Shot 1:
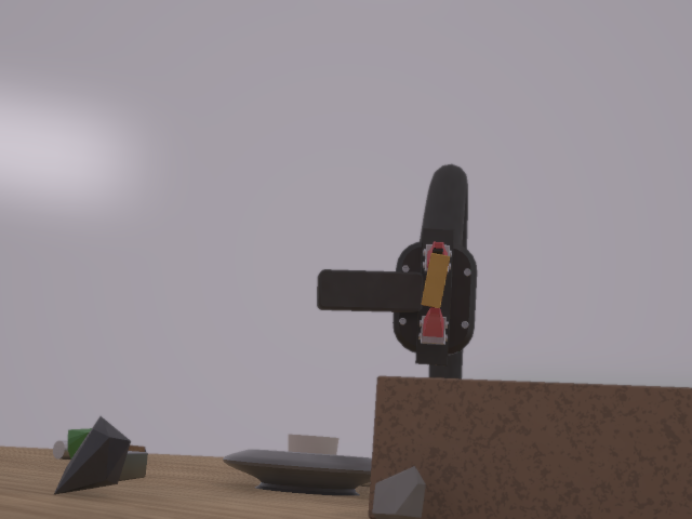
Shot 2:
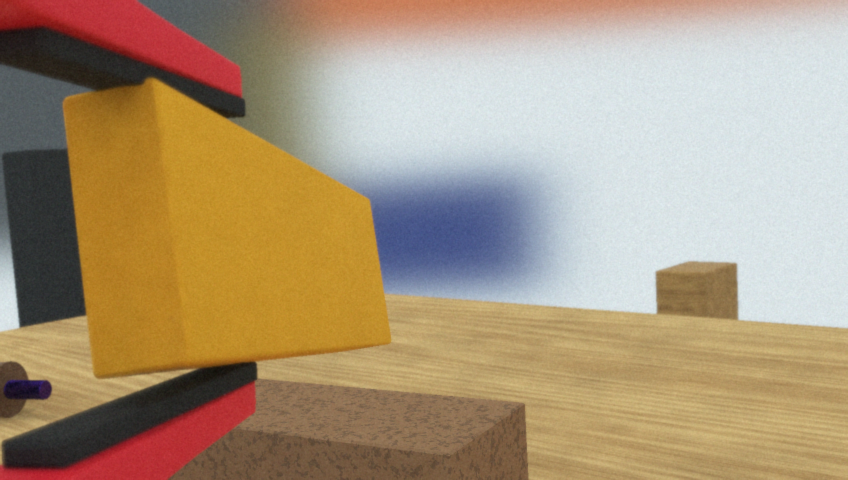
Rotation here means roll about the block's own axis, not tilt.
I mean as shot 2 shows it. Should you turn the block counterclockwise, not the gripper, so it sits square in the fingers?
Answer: no
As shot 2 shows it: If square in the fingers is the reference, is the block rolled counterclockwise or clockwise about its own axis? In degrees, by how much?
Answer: 7.9 degrees counterclockwise
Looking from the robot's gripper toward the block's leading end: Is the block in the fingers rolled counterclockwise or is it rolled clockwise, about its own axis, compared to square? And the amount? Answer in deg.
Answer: 7.9 degrees counterclockwise
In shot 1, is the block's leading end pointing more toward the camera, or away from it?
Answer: toward
